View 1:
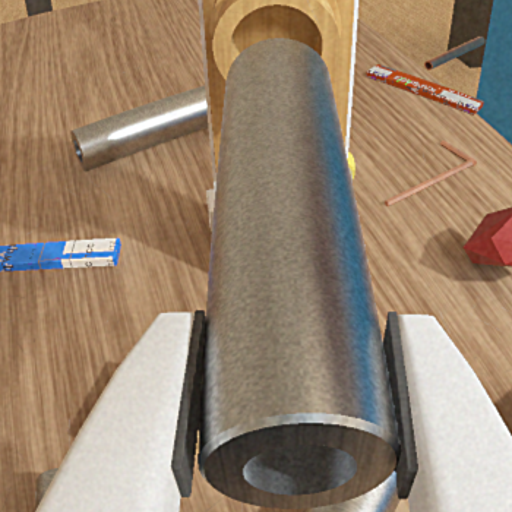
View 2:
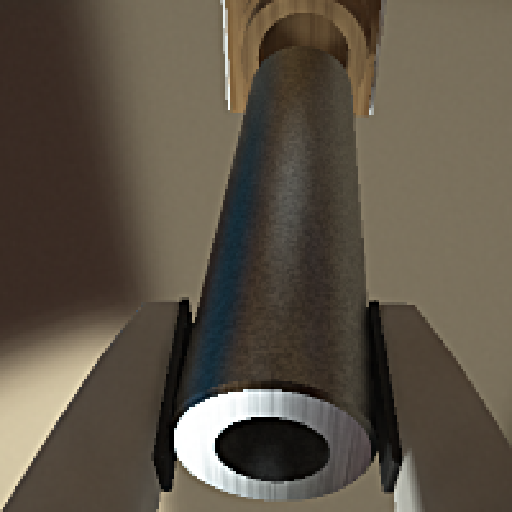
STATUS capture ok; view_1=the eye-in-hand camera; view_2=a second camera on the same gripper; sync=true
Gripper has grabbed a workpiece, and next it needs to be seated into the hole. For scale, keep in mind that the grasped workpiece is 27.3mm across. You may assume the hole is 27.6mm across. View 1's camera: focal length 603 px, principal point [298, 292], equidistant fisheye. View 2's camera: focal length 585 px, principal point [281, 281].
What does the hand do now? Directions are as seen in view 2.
It's lined up and straight, so push it straight in.
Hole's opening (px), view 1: [276, 47]
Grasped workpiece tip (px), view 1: [278, 85]
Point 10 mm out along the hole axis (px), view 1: [277, 60]
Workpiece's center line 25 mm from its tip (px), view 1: [281, 134]
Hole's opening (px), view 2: [303, 60]
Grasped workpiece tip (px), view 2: [300, 97]
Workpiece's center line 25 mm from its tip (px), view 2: [297, 143]
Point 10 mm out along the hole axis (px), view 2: [302, 74]
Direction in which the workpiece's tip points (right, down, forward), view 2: [0.06, -0.66, 0.75]
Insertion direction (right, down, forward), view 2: [0.06, -0.66, 0.75]
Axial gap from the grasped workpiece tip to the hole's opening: 26 mm
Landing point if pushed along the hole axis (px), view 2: [303, 60]
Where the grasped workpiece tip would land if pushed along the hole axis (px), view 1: [276, 47]
